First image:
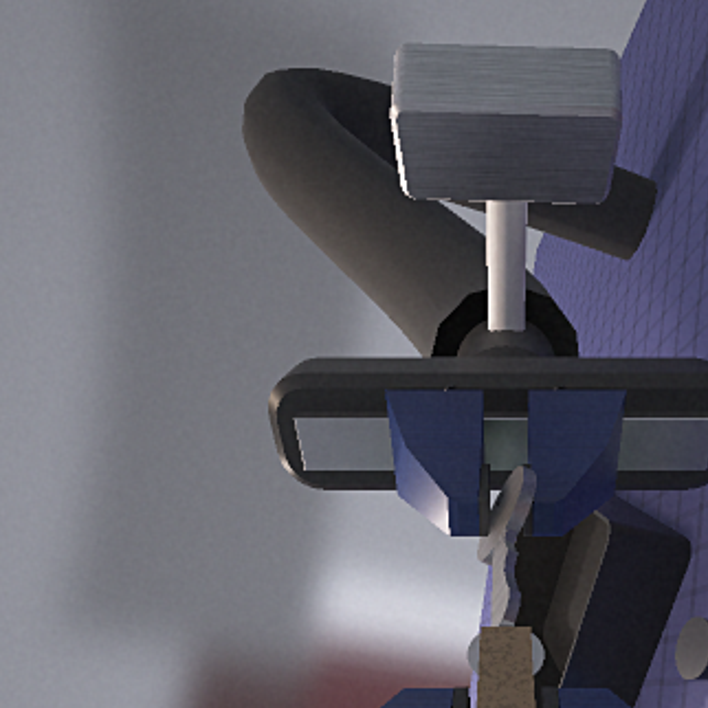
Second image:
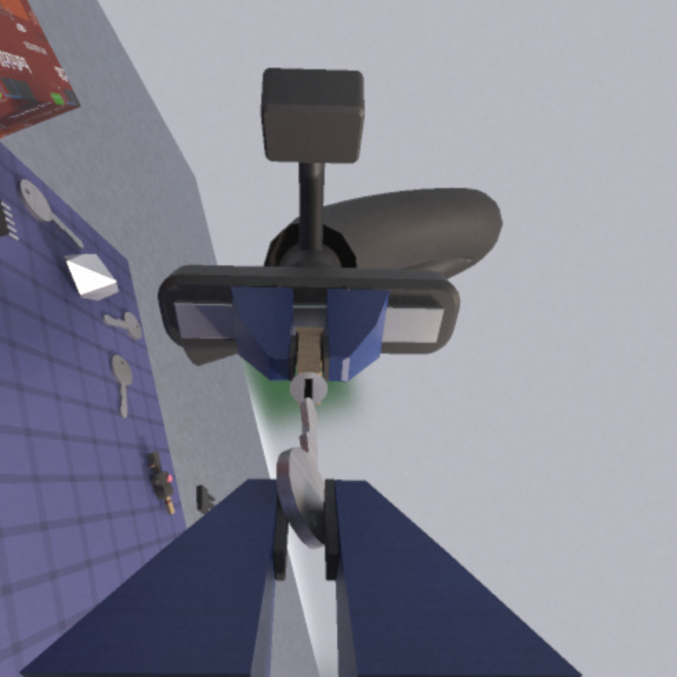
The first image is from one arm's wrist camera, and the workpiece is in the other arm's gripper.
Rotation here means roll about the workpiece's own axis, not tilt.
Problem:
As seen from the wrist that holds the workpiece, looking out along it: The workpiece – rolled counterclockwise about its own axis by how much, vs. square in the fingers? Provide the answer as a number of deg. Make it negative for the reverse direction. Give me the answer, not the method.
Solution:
28
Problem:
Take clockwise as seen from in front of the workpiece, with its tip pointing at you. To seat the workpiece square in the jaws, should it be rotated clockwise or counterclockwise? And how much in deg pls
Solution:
Counterclockwise, 28°
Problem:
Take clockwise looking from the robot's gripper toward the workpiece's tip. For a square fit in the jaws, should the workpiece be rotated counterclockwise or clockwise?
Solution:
Clockwise
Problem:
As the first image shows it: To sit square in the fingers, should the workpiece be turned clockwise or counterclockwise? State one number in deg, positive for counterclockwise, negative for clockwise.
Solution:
28
